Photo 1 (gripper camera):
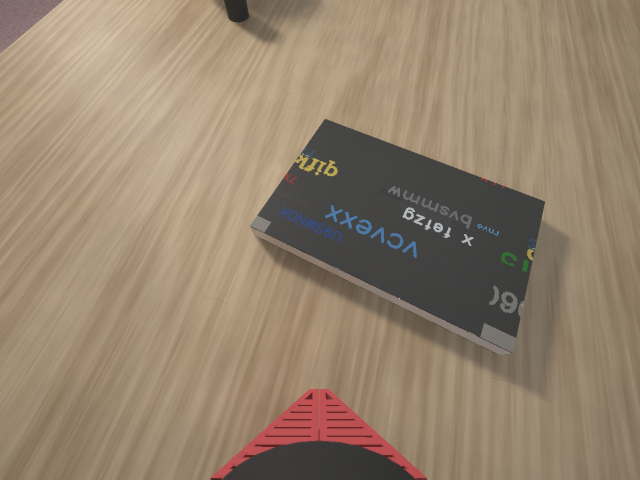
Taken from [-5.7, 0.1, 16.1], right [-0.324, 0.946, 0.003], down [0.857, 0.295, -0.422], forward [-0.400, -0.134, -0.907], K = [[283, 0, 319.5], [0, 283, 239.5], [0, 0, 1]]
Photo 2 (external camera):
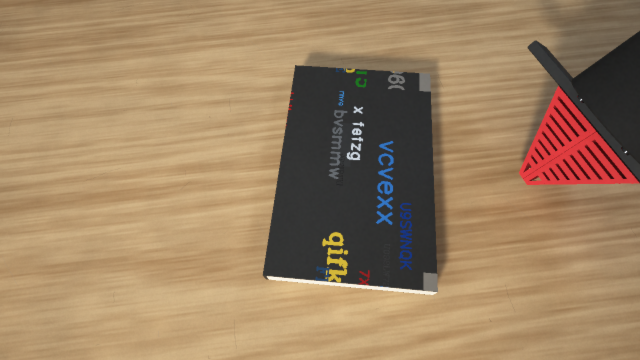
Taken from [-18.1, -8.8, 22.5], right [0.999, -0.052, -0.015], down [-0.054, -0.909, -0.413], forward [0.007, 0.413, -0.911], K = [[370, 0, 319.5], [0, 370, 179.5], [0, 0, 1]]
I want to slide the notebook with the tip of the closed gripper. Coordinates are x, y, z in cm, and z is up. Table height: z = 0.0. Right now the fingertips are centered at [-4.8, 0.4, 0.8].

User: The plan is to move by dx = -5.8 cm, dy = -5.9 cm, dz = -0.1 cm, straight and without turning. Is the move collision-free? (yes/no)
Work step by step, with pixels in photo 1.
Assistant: Path of the gripper's tip: [319, 393] to [256, 250]
Height above the table: 0.8 cm to 0.7 cm
Nothing is in the way.
Answer: yes

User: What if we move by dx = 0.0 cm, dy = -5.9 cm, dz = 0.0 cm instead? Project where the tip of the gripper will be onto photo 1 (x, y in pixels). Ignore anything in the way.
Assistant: [209, 350]

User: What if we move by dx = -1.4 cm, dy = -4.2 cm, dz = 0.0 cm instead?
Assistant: [251, 335]

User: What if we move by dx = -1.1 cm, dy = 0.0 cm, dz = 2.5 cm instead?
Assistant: [327, 369]

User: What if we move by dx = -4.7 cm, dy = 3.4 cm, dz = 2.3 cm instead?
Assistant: [423, 313]
